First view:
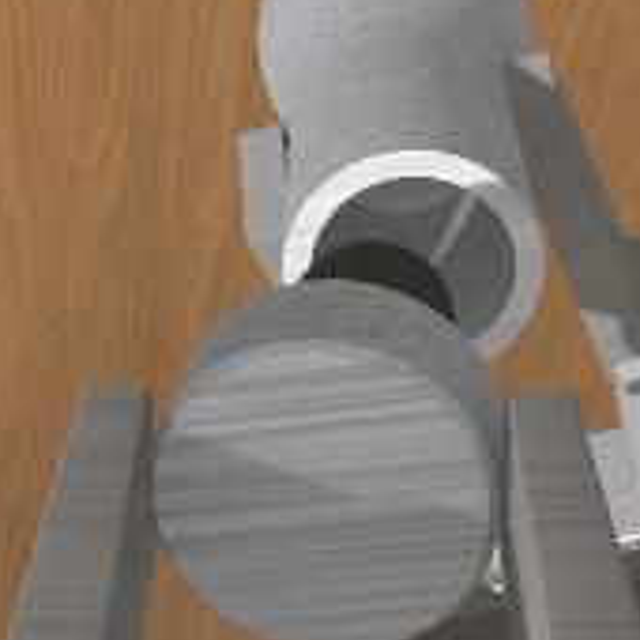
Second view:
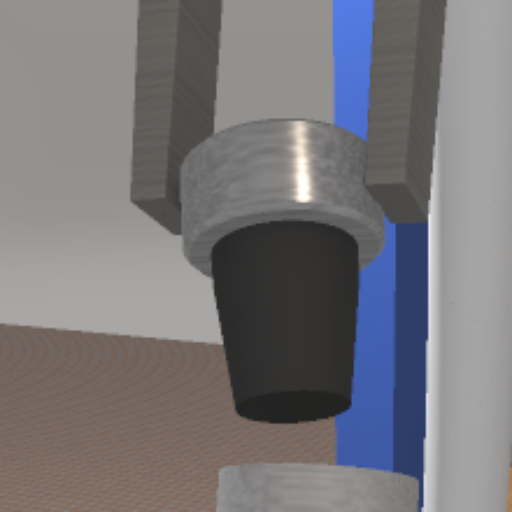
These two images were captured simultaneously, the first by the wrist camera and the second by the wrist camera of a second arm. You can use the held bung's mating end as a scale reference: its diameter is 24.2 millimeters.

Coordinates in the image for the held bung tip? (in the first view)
(373, 315)

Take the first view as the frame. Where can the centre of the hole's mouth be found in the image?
(413, 269)

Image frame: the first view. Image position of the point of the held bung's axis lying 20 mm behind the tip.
(351, 395)

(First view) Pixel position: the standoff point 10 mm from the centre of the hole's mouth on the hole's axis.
(416, 310)

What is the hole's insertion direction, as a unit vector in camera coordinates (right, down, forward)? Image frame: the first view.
[-0.01, -0.43, 0.90]

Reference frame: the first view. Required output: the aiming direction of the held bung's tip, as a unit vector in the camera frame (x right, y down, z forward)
[0.13, -0.36, 0.92]

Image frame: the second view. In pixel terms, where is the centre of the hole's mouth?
(319, 476)

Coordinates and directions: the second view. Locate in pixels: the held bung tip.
(293, 407)

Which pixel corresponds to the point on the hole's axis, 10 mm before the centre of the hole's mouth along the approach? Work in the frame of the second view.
(322, 414)

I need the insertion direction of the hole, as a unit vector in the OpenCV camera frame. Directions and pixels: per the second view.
[-0.06, 0.99, -0.12]

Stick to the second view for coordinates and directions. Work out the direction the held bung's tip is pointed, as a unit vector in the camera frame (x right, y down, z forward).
[0.06, 0.97, -0.22]

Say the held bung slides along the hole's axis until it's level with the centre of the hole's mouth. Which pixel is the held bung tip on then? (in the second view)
(289, 476)

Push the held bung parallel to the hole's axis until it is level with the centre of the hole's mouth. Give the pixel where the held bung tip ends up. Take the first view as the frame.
(372, 269)

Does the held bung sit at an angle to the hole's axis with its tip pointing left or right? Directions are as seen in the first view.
Right

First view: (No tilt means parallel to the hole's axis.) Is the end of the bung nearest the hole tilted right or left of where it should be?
right

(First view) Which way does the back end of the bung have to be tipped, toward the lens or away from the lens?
Away from the lens
